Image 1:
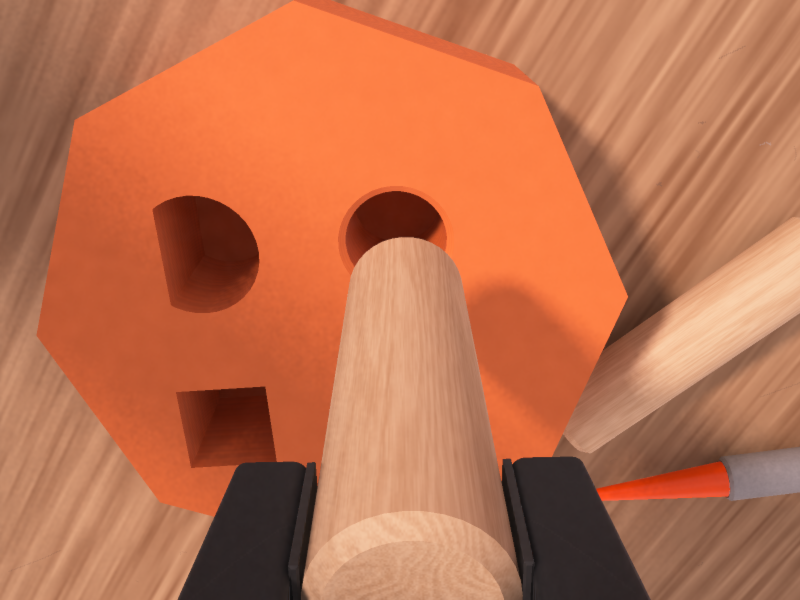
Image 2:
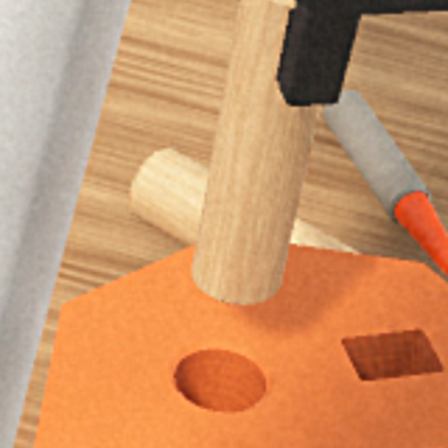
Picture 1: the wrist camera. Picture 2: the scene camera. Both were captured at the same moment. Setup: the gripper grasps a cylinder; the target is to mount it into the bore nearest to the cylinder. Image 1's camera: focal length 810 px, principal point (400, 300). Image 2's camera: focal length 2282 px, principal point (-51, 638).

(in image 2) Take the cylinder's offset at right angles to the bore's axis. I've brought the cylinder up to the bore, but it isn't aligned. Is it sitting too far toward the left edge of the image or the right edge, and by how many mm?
The left edge, 1.4 mm
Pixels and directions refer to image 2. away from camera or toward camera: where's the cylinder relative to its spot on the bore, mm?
away from camera, 1.7 mm
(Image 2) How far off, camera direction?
1.7 mm too far from the camera.
